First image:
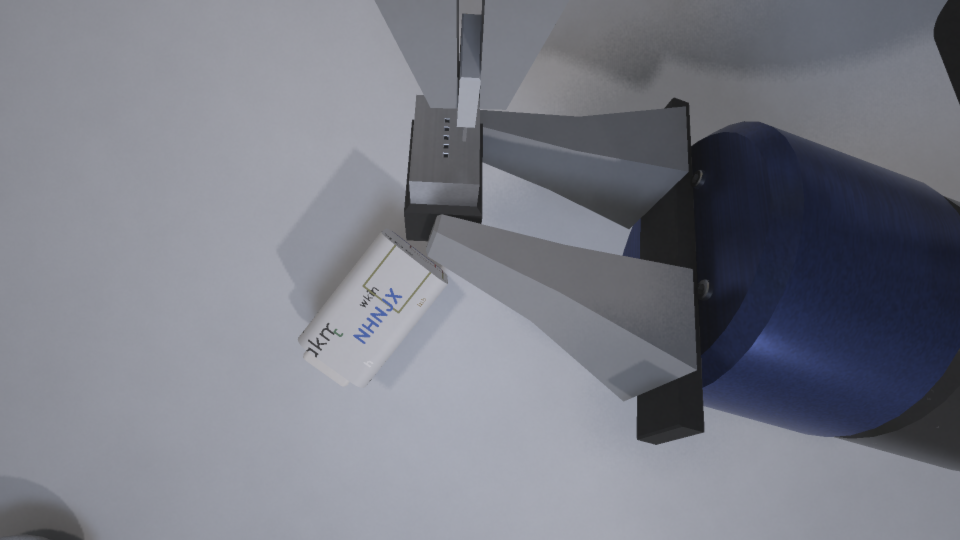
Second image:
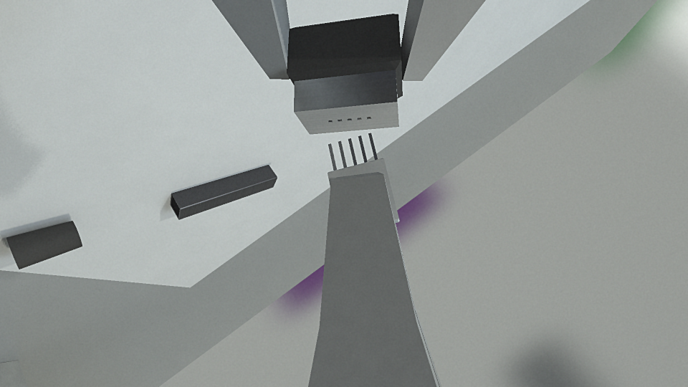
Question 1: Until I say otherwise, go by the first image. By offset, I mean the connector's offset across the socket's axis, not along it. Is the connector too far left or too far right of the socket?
right
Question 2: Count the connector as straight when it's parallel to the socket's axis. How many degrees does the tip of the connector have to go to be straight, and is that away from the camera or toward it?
11°, toward the camera
